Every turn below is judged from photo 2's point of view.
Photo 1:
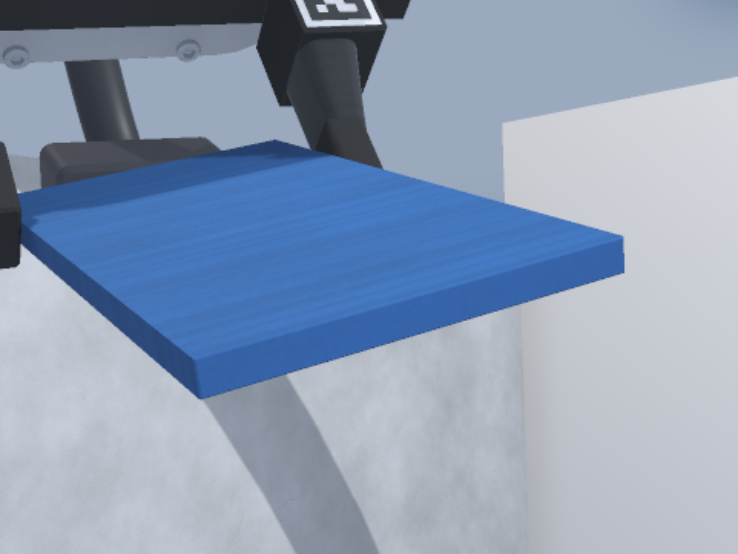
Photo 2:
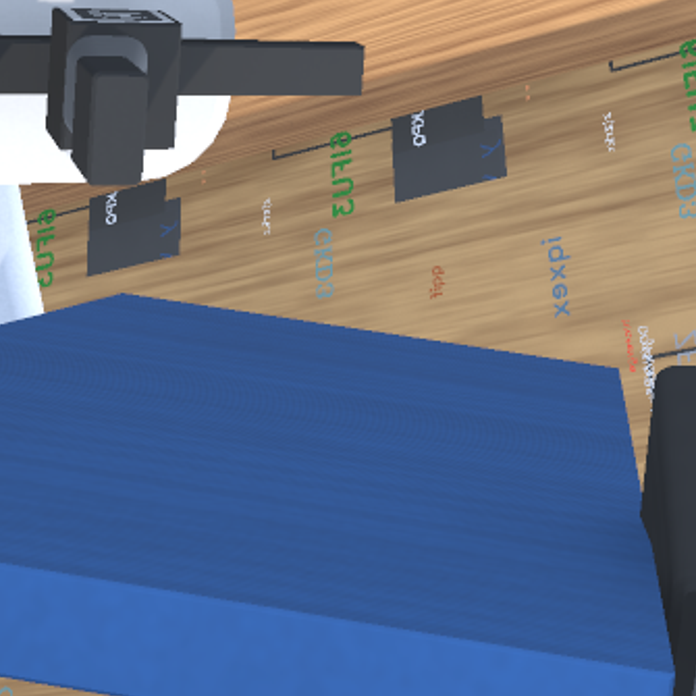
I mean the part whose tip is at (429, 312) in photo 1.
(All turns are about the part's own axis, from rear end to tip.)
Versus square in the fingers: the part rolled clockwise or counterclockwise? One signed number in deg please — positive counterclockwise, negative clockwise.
-7
